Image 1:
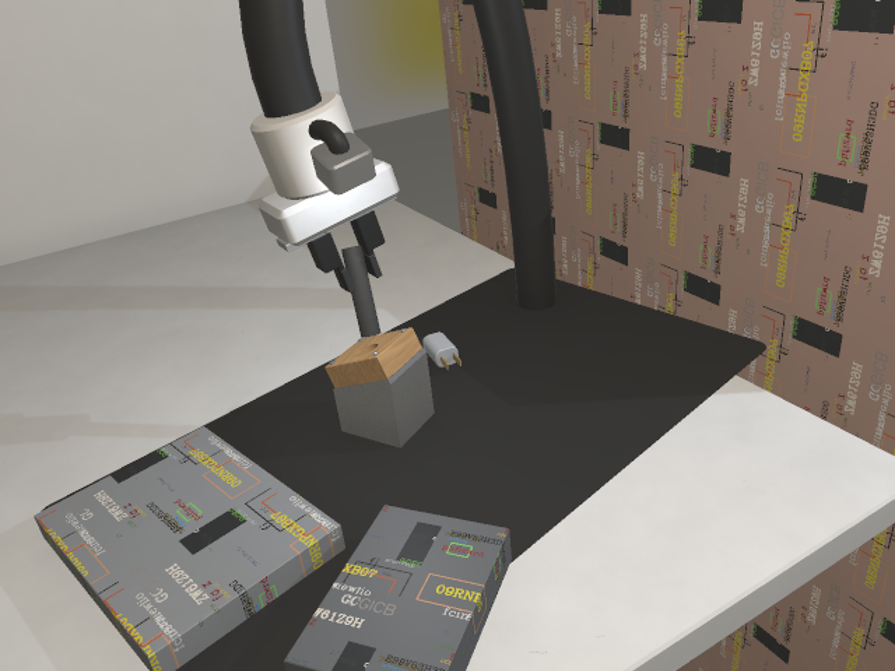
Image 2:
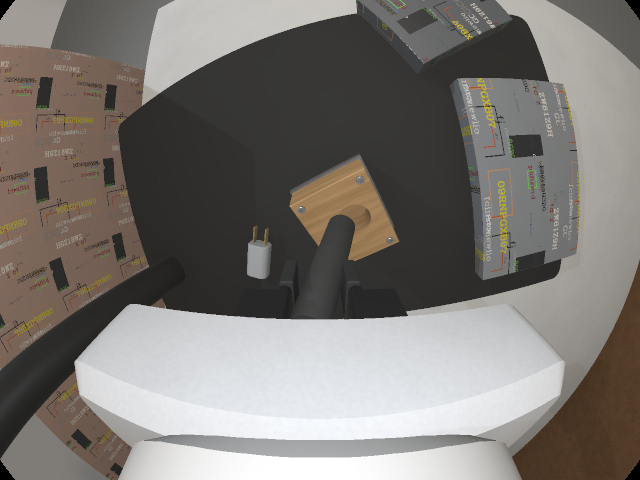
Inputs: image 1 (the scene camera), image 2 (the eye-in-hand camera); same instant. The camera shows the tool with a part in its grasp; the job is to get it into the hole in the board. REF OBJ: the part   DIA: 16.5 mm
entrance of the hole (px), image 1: (366, 349)
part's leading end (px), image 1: (371, 334)
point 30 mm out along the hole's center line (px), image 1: (350, 317)
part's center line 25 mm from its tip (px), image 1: (364, 305)
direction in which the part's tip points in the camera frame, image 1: [0.20, 0.96, 0.18]
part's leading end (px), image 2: (341, 226)
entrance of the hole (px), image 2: (354, 219)
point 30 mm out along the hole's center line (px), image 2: (361, 248)
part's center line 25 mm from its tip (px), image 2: (333, 252)
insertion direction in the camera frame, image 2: [0.00, -0.59, 0.81]
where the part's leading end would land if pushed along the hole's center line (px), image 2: (340, 218)
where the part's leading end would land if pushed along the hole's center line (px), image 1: (375, 344)

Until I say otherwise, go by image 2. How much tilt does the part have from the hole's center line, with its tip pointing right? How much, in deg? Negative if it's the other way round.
+13.7

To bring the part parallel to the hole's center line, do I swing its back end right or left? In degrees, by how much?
13.7° right

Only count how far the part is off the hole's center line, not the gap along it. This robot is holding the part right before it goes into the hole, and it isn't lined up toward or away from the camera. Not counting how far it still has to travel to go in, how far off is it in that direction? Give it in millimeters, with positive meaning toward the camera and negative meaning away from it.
+2 mm

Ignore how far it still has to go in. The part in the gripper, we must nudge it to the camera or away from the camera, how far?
Away from the camera, 2 mm.

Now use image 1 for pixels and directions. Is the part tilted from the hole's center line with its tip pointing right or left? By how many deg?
13.3° left
